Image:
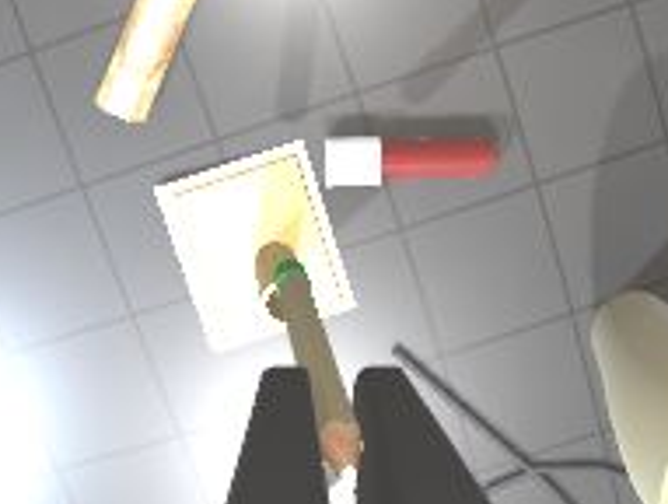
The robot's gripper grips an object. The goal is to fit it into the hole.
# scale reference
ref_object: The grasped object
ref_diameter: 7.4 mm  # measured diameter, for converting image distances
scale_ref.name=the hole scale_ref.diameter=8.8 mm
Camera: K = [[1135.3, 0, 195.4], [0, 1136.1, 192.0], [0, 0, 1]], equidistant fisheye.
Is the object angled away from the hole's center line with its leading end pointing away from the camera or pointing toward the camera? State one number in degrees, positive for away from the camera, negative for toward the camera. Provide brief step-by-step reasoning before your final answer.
If it were straight, the object would be seen about 17° from end-on
It's seen about 17° from end-on
Its back end leans 17 - 17 = 0°
So: 0
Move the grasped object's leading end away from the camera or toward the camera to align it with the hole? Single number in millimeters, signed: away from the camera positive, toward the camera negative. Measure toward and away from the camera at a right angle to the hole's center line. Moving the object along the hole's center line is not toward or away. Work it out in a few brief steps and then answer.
Leading end at [290, 274], hole at [285, 303]
Gap along the axis ≈ 7.8 mm
Pushed straight in, it lands at [287, 265]
Its miss has a component of 37.0 px toward the camera
Scale that way ≈ 4.29 px/mm
Offset = 37.0 / 4.29 = 8.6 mm
So: 8.6
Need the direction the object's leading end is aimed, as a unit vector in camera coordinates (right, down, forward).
[0.00, -0.20, 0.98]
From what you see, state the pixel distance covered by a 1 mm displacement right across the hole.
4.5
